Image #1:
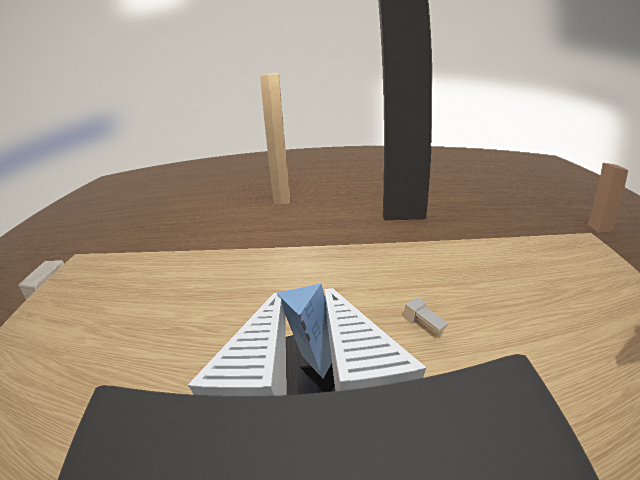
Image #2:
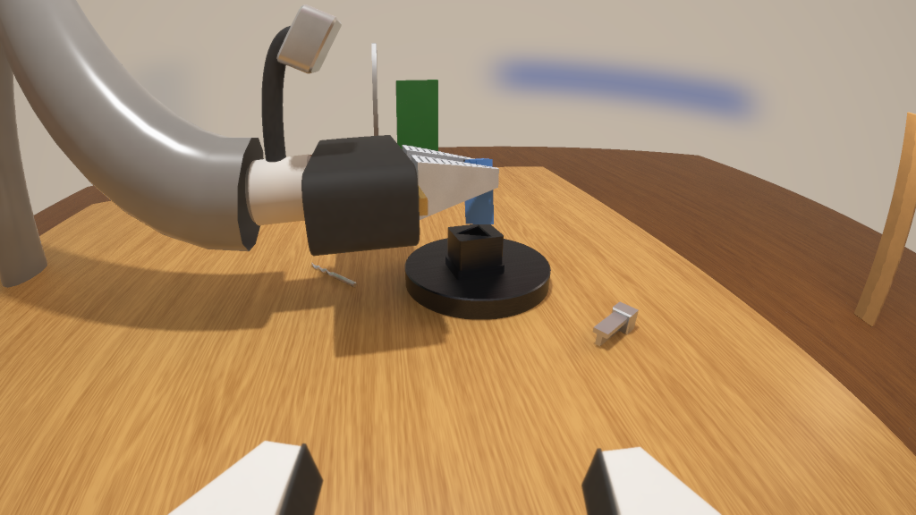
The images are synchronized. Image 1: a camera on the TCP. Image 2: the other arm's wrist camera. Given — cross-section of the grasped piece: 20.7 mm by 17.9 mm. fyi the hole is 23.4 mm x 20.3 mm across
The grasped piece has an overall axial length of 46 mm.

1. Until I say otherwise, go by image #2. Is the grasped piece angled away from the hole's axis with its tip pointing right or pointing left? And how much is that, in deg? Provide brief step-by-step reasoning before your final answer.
Tip at (481, 222)
30 mm back along its center line: (480, 181)
If it were straight, that would be at (482, 182)
The difference has a component of 2.3 px left
At about 1.42 px/mm, that's 2.3 / 1.42 = 1.6 mm
Its back end leans asin(1.6 / 30) = 3° that way, so its tip points right
Answer: Right, 3 deg
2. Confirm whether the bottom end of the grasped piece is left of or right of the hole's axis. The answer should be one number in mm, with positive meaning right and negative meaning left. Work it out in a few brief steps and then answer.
Tip at (481, 222), hole at (475, 231)
Gap along the axis ≈ 6.0 mm
Pushed straight in, it lands at (481, 230)
Its miss has a component of 5.9 px right
Scale that way ≈ 1.37 px/mm
Offset = 5.9 / 1.37 = 4.3 mm
Answer: 4.3
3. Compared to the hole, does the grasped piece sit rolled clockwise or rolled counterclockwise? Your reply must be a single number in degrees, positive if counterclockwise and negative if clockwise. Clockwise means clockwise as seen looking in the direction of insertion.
-4
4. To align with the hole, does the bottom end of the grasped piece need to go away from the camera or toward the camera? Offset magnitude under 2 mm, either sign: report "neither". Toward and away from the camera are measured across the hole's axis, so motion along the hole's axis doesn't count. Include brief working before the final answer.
Image #2: tip at (481, 222), hole at (475, 231)
Image #1: tip at (321, 360), hole at (324, 374)
Let g be the gap along the axis, d the offset away from image #2's camera, and s the offset to the right in image #2
s ≈ 4.3 mm
In image #2 it looks 6.5 mm out along the axis: 0.93 g + 0.36 d = 6.5
In image #1 it looks -1.2 mm across the axis (right is positive): -0.96 d + 0.29 s = -1.2
Solving: g = 6.0 mm, d = 2.5 mm
Answer: Toward
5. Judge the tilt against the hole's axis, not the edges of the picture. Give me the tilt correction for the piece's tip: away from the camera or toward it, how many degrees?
Away from the camera, 9°
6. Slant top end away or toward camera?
toward
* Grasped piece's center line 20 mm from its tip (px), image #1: (312, 336)
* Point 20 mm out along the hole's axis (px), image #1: (322, 350)
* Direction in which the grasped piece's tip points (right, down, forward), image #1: [0.22, 0.86, 0.47]
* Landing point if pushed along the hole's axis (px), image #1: (321, 367)
